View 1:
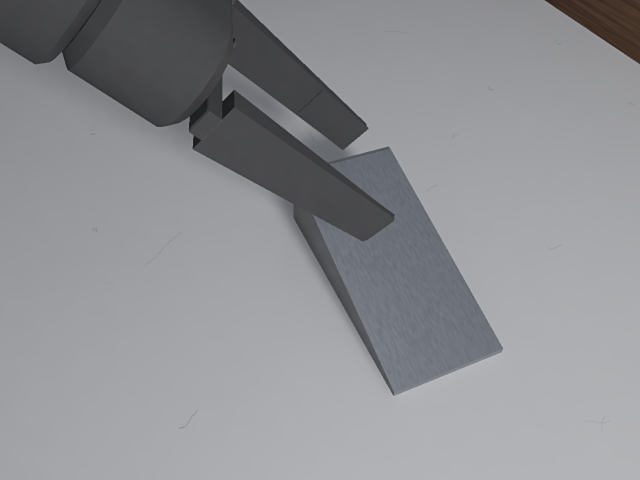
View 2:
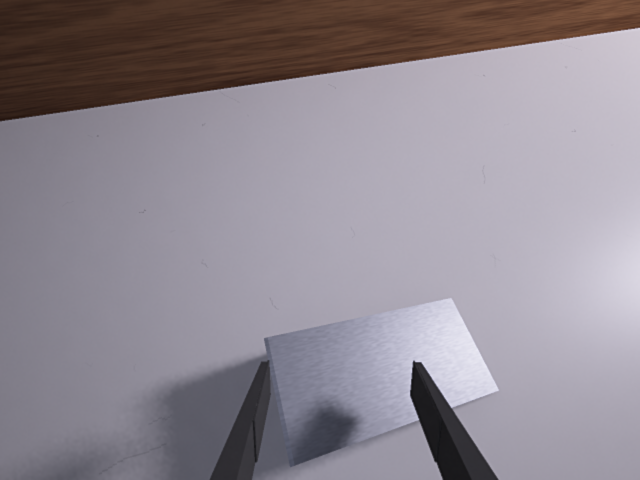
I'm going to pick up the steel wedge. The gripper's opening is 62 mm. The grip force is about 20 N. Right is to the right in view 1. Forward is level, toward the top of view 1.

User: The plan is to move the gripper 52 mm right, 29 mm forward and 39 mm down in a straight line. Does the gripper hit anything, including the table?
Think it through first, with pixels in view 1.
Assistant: Path of the gripper's tip: (366, 179) to (451, 200)
Height above the table: 43 mm to 4 mm
After 34 mm, a finger hits the steel wedge at (411, 243).
Answer: Yes.
